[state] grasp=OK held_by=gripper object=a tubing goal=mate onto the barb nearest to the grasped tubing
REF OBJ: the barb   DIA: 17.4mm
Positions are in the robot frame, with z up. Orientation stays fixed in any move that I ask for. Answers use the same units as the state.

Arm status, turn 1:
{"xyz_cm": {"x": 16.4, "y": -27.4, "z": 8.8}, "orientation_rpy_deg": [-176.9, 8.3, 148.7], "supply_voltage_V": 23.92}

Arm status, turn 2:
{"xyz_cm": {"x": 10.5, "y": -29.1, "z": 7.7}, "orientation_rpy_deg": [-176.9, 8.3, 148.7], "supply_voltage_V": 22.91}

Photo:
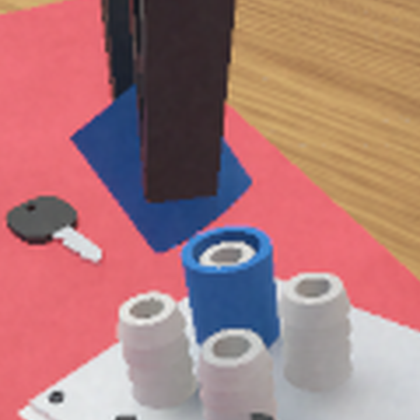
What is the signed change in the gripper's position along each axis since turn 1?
{"x": -5.9, "y": -1.7, "z": -1.1}
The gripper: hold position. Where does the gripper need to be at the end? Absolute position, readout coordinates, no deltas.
{"x": 10.5, "y": -29.1, "z": 7.7}
